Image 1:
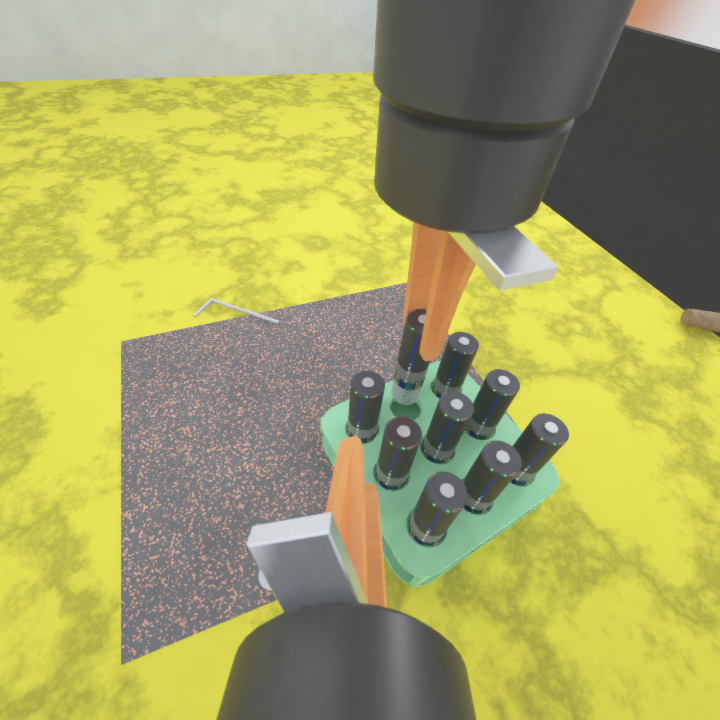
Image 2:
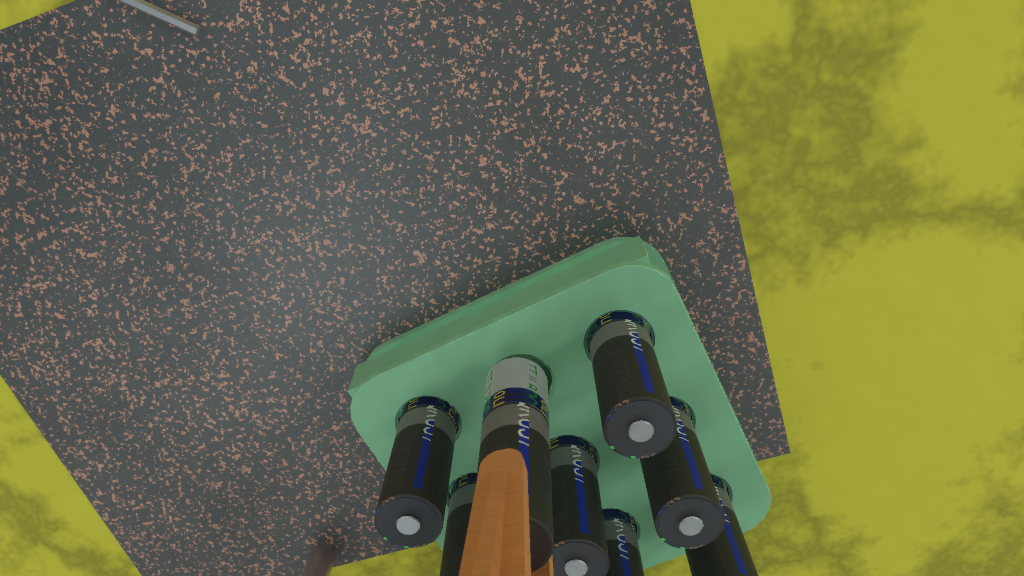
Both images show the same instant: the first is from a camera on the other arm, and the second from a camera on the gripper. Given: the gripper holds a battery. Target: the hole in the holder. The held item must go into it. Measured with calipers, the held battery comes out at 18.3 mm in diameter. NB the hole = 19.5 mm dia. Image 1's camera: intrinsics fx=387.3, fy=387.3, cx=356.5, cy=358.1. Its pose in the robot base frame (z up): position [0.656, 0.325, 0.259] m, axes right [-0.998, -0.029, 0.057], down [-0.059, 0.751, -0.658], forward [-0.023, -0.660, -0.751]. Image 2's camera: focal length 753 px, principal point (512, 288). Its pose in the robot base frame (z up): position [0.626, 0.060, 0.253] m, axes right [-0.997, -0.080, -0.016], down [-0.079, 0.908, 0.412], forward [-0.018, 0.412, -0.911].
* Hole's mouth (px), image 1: (406, 407)
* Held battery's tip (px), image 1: (405, 393)
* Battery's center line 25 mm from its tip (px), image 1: (411, 368)
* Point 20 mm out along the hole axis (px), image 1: (411, 388)
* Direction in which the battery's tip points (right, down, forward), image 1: [-0.05, 0.64, 0.77]
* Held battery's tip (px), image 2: (516, 383)
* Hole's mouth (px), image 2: (521, 384)
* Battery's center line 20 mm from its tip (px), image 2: (515, 423)
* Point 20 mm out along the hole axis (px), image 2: (520, 421)
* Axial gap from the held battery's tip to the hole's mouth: 0.81 cm
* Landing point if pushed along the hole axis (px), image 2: (517, 369)
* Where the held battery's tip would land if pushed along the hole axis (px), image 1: (403, 400)
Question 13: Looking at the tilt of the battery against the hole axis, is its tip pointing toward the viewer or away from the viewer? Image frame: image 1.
Away
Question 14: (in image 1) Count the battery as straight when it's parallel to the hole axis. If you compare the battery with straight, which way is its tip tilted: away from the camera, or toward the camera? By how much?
Away from the camera, 2 degrees
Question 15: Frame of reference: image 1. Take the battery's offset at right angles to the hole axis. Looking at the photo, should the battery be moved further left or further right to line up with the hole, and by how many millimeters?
Further right, 3.0 mm
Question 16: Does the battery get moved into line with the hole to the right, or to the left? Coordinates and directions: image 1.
right
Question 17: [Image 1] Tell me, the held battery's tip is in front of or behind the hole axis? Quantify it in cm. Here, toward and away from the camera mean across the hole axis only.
0.46 cm behind
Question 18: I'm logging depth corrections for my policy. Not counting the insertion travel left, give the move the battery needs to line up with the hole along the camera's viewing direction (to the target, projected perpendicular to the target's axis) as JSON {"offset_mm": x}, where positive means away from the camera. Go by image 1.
{"offset_mm": -4.6}
